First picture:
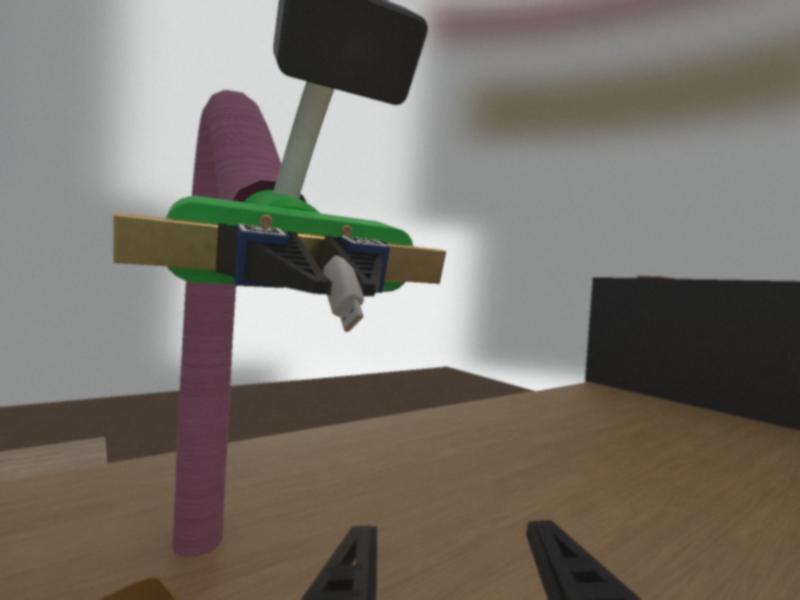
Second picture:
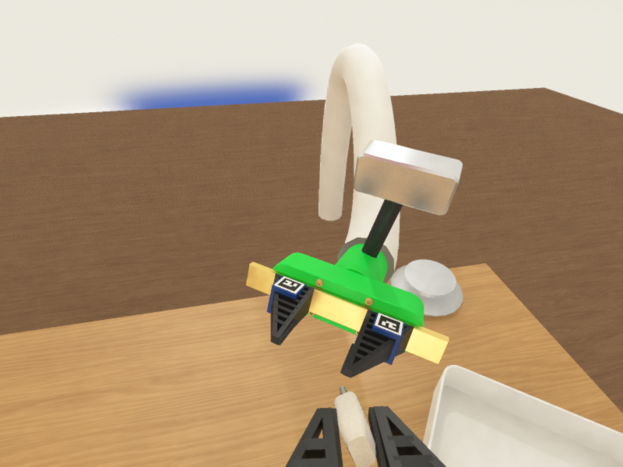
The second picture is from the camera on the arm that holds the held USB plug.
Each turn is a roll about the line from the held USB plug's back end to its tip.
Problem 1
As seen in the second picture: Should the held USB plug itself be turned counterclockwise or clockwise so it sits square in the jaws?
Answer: clockwise
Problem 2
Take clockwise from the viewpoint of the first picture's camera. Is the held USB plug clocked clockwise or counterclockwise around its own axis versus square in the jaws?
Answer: clockwise
